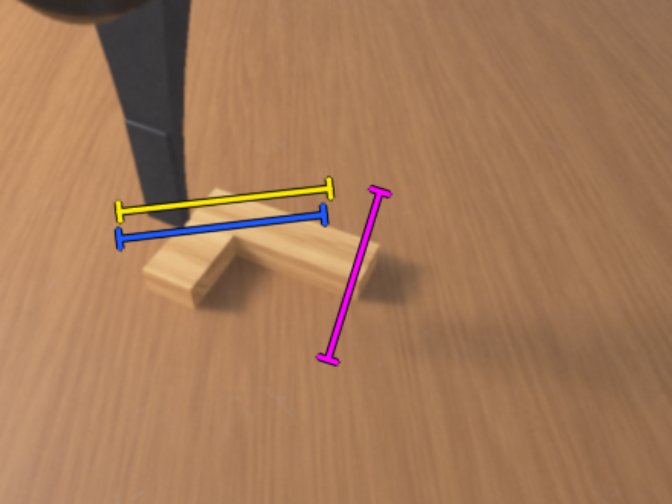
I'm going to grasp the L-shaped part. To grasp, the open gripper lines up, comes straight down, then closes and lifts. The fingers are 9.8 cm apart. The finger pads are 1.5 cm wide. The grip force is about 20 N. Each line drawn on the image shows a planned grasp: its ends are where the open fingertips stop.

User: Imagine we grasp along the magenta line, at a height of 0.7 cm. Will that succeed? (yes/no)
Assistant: yes
